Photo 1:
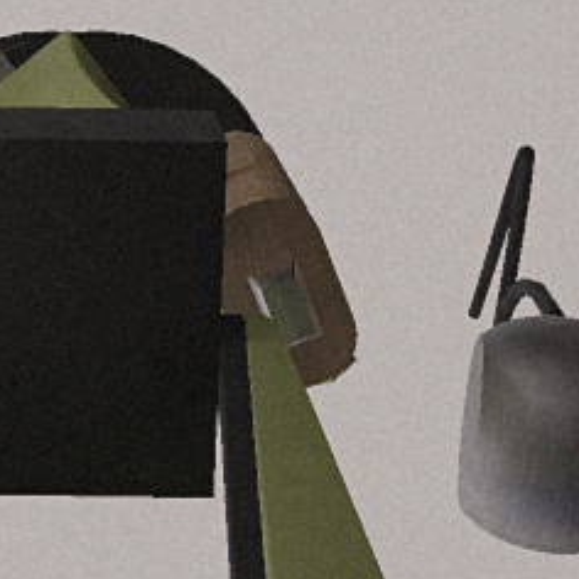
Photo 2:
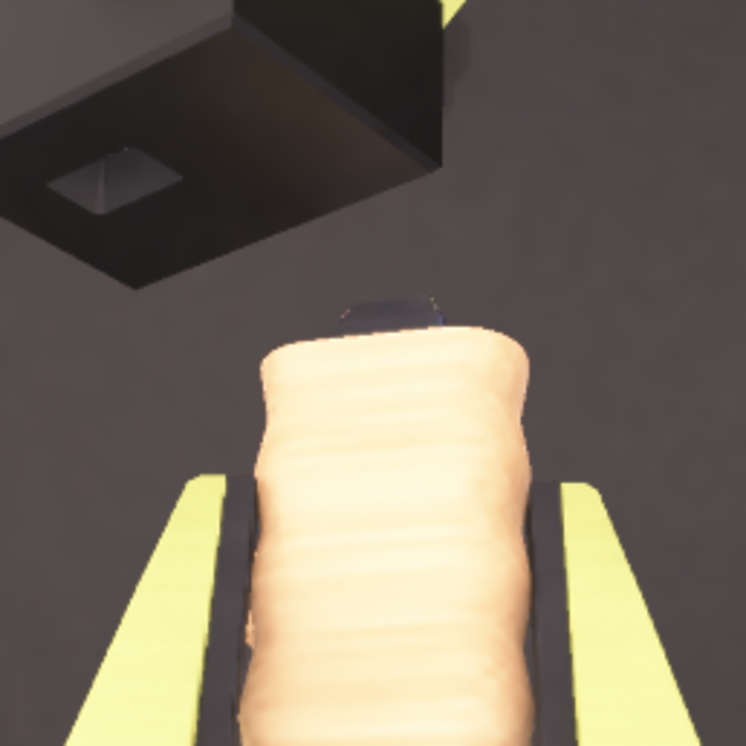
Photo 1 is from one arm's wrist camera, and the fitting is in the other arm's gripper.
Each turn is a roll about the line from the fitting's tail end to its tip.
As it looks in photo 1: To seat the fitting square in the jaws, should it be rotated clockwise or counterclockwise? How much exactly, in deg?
15° counterclockwise
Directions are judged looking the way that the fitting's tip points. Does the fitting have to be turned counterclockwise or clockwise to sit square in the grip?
clockwise
